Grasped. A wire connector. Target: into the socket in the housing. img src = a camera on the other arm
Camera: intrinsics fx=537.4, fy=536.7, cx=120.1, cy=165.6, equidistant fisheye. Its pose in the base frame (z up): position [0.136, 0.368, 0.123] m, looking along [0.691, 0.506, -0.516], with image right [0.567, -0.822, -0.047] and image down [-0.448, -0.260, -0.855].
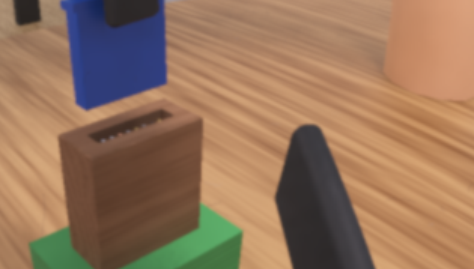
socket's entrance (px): x=131, y=124
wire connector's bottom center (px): x=122, y=94
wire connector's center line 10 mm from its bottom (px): x=120, y=54
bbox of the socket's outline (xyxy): [86, 108, 175, 143]
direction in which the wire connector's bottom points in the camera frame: [0.06, 0.85, 0.52]
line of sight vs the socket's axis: 63°
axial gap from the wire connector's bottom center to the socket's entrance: 11 mm
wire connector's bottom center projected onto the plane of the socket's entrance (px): x=124, y=134
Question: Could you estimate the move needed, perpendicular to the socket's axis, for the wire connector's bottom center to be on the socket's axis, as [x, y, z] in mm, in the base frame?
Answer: [5.1, 1.3, 0.0]
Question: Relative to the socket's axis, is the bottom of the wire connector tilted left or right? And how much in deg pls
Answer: 1° right
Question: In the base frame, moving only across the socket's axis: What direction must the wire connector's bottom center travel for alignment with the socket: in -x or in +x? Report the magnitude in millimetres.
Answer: 5 mm +x
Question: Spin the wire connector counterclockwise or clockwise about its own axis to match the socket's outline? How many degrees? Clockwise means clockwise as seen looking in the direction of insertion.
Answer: 1° counterclockwise
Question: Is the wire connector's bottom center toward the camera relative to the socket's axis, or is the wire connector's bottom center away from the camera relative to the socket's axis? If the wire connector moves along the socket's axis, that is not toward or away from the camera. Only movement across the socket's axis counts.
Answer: toward
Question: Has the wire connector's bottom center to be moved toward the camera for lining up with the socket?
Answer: no
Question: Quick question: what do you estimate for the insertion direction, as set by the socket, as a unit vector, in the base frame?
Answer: [0.00, 0.00, -1.00]
